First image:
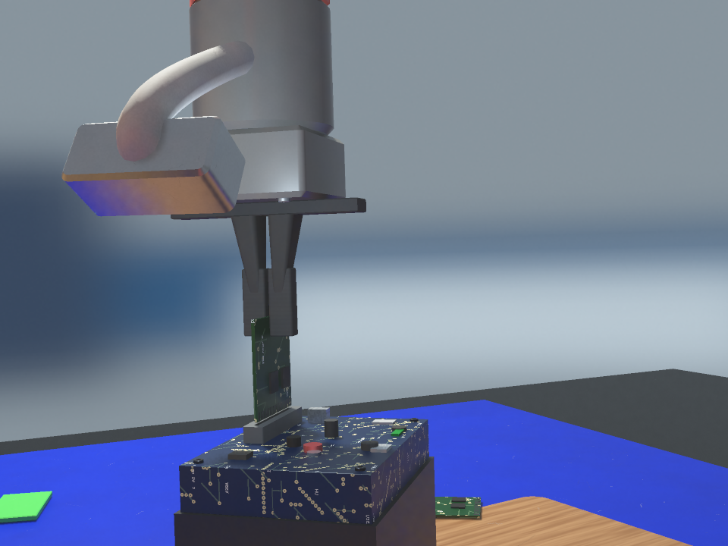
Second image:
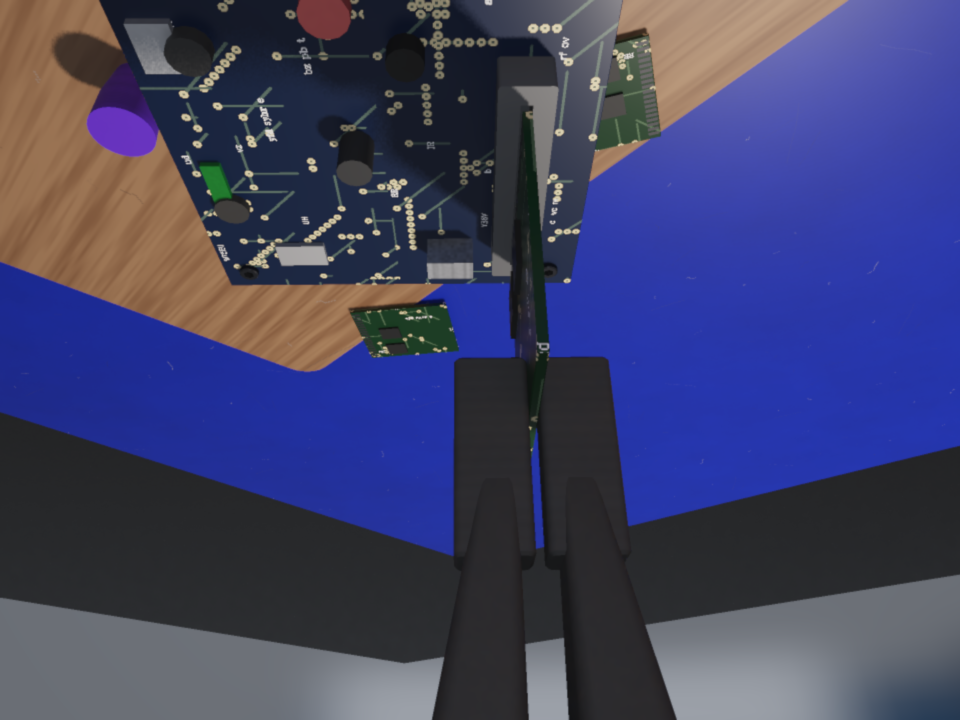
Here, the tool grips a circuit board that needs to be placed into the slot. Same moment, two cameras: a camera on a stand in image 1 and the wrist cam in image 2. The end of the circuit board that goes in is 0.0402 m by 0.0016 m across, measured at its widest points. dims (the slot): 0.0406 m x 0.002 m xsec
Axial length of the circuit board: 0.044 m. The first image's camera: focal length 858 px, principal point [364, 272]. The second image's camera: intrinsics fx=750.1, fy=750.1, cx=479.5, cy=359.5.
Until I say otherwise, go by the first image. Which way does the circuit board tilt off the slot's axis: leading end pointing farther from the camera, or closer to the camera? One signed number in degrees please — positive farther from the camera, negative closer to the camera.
0
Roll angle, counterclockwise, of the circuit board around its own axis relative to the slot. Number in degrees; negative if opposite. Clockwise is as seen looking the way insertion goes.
0
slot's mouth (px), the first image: [274, 415]
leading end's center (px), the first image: [273, 413]
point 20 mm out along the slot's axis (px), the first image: [272, 371]
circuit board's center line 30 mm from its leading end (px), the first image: [271, 347]
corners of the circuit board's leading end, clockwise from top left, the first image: [254, 422], [288, 405], [291, 405], [257, 422]
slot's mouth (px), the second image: [520, 195]
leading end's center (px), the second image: [520, 199]
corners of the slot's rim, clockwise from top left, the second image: [520, 105], [533, 105], [519, 265], [509, 265]
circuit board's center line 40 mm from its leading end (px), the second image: [531, 397]
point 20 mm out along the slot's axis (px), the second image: [525, 285]
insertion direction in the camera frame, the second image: [-0.01, -0.86, 0.51]
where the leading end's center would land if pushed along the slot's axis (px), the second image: [520, 195]
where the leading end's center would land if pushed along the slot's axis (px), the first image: [273, 416]
